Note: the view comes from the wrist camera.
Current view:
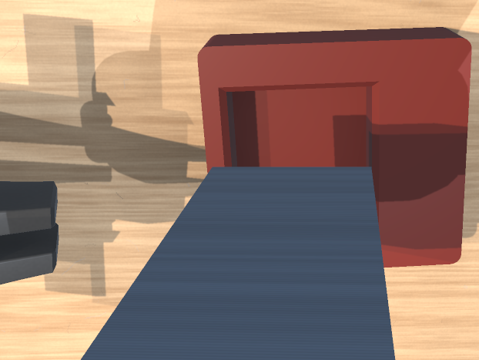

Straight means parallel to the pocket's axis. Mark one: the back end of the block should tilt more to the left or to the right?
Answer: right
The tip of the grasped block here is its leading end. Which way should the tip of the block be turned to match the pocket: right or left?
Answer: Left
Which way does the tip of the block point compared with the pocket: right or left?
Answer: Right
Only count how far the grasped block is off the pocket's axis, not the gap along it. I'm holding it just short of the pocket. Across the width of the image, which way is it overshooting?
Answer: To the left.
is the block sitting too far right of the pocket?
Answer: no
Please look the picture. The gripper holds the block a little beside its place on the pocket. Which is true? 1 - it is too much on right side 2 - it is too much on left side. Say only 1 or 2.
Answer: 2
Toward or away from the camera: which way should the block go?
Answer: Toward the camera
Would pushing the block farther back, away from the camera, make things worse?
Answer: Yes
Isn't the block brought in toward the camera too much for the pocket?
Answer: No
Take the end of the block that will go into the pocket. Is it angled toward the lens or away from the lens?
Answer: Away from the lens
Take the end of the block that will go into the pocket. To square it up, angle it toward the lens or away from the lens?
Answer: Toward the lens
